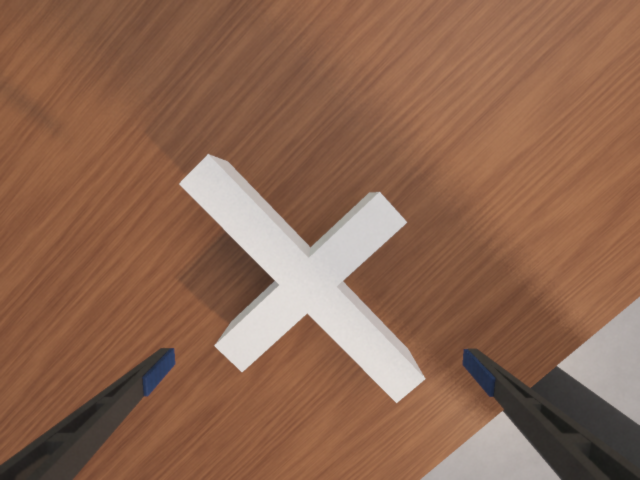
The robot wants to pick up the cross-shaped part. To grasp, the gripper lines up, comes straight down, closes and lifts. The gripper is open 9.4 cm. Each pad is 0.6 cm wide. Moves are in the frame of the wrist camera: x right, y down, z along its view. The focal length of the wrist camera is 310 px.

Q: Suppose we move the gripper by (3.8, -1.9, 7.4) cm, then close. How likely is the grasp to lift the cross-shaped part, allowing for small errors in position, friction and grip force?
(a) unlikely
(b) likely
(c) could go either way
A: a
